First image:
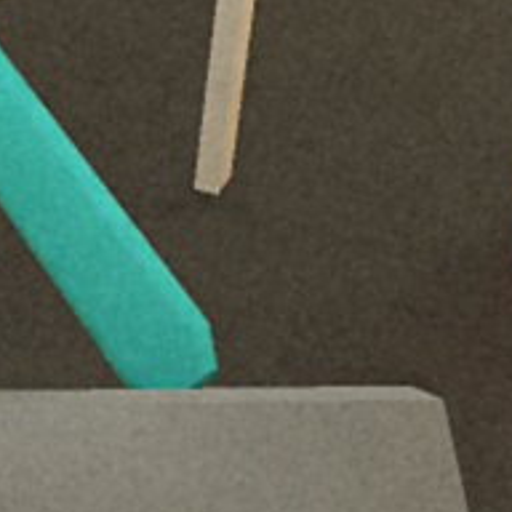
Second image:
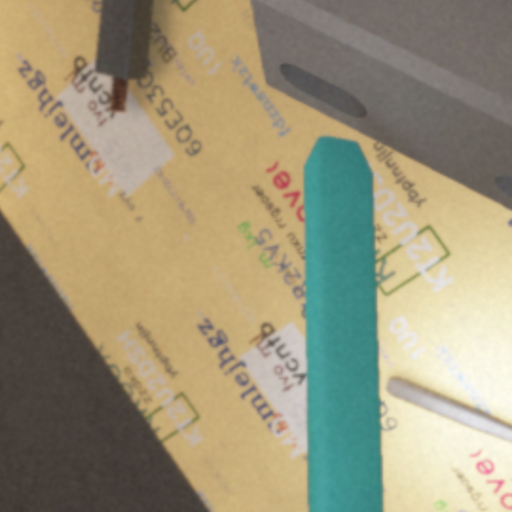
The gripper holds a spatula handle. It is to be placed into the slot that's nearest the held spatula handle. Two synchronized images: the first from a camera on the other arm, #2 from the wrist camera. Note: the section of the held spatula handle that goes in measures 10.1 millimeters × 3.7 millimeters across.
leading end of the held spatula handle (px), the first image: (192, 389)
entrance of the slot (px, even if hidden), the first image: (256, 448)
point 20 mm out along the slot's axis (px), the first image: (231, 249)
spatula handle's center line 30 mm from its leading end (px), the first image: (24, 158)
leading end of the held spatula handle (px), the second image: (338, 140)
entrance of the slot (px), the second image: (322, 90)
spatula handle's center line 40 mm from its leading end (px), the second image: (345, 454)
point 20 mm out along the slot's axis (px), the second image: (247, 215)
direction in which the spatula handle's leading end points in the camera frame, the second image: [-0.01, -0.97, 0.23]
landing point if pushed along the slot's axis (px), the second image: (357, 107)
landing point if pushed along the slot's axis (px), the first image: (198, 447)

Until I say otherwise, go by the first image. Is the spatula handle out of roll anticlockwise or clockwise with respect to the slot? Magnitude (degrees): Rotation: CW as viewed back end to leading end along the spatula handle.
clockwise, 32.1°

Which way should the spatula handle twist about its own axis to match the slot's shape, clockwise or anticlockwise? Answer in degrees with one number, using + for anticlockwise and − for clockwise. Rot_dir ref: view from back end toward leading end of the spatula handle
+32.1

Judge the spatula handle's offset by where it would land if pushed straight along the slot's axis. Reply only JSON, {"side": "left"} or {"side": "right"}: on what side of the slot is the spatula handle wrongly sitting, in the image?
{"side": "left"}

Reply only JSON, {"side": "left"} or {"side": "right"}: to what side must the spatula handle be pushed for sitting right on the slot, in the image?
{"side": "right"}

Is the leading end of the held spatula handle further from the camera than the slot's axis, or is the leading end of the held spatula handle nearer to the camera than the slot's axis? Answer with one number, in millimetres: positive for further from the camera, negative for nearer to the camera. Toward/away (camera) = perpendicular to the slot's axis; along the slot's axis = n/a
-1.3

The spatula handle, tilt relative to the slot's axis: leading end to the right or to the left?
right

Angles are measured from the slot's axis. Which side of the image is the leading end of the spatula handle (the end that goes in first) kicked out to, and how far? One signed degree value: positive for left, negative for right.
-30.2°
